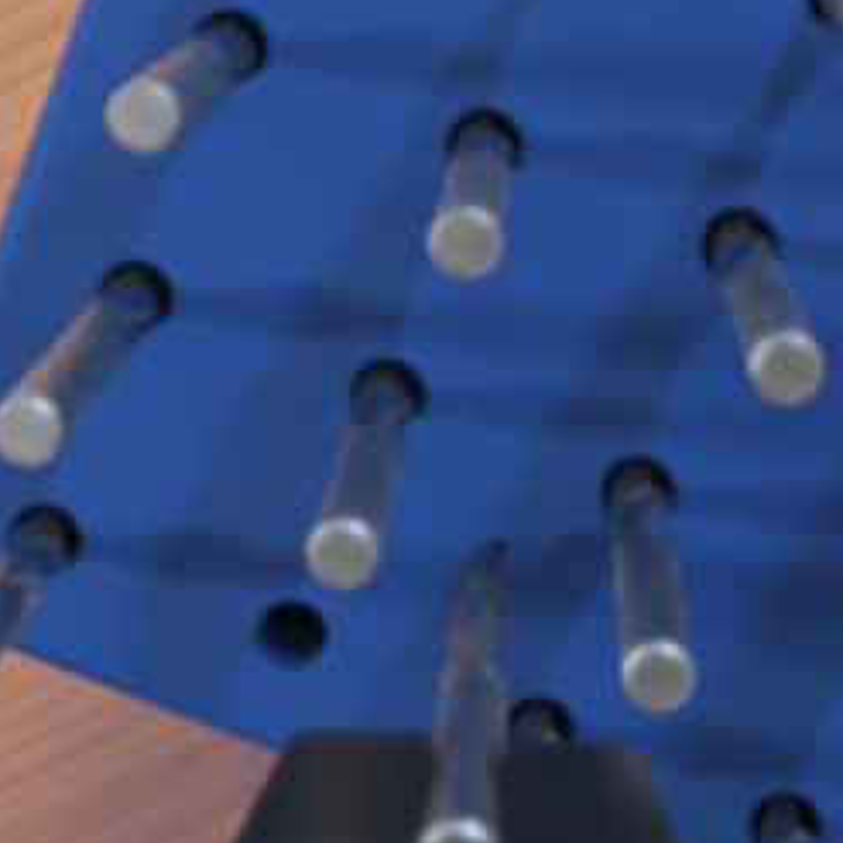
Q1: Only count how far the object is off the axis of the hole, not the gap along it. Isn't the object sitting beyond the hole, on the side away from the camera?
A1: No

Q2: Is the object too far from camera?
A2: No

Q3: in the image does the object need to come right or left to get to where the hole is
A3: left

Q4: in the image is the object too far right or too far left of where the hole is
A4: too far right
